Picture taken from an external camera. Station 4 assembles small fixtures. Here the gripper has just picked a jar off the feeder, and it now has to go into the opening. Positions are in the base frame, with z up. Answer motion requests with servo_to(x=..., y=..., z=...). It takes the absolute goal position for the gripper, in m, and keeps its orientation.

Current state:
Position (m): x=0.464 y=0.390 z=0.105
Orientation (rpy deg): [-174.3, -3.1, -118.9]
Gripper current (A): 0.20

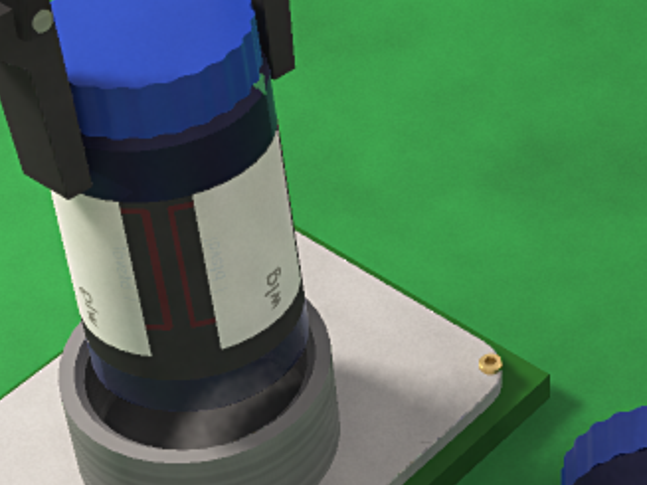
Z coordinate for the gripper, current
0.105 m
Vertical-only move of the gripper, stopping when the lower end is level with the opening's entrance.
servo_to(x=0.464, y=0.390, z=0.102)
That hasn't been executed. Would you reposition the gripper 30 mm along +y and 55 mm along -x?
servo_to(x=0.409, y=0.420, z=0.105)
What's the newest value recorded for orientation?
[-174.3, -3.1, -118.9]
